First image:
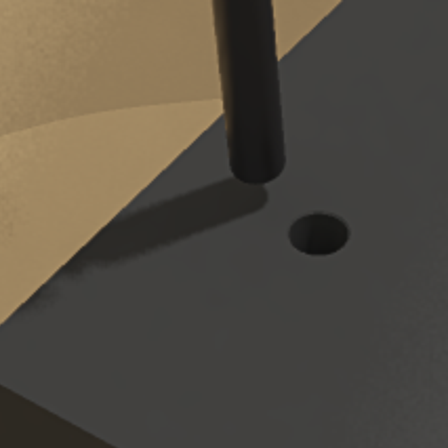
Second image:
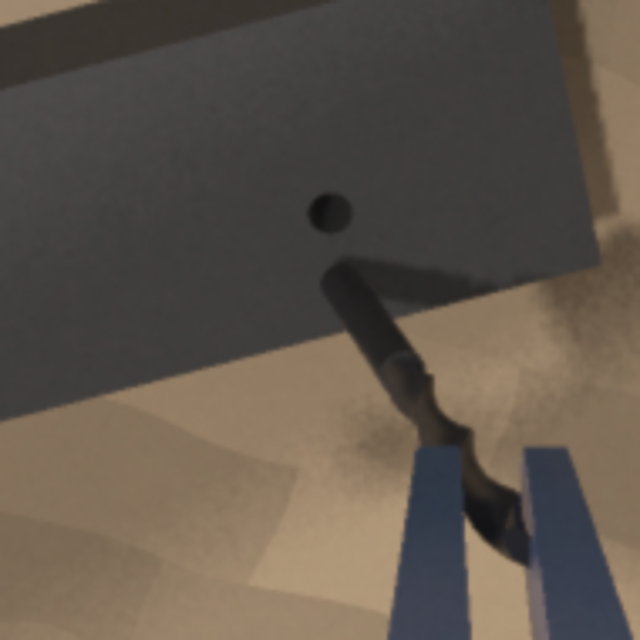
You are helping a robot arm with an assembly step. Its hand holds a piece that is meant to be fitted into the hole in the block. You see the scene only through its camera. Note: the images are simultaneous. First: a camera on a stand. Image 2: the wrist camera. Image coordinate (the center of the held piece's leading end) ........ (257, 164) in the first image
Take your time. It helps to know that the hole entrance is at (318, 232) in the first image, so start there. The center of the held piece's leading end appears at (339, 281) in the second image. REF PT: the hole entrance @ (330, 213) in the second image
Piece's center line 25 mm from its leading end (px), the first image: (243, 13)
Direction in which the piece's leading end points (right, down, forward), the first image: [0.13, 0.47, 0.87]
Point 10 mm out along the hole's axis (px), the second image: (334, 243)
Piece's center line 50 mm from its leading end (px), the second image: (443, 433)
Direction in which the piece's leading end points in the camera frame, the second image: [-0.27, -0.33, 0.91]
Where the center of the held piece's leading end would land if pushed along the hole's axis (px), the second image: (338, 268)
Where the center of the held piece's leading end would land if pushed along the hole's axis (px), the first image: (257, 193)

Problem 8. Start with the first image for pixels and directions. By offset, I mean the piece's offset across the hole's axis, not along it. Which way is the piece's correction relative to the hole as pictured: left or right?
Right

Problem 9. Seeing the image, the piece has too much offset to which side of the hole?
The left

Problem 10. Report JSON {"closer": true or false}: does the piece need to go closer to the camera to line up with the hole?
{"closer": true}

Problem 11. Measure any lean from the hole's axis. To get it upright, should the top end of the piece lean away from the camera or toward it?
away

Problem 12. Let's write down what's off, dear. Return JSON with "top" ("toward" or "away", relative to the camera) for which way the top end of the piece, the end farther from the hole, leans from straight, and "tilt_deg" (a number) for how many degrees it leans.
{"top": "toward", "tilt_deg": 11}

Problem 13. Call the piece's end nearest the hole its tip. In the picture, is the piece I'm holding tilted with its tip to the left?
No

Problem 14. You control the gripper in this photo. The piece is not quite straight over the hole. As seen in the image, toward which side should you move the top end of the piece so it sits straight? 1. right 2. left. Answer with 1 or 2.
1

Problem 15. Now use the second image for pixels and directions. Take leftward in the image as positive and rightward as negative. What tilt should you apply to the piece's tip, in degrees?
-10°

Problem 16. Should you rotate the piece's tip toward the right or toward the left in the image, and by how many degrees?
Toward the right, 10°

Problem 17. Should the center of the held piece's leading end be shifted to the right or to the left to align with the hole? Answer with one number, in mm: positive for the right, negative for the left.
0.0

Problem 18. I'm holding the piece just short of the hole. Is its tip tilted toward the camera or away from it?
Away from the camera.

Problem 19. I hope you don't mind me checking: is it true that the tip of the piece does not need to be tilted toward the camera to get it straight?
No
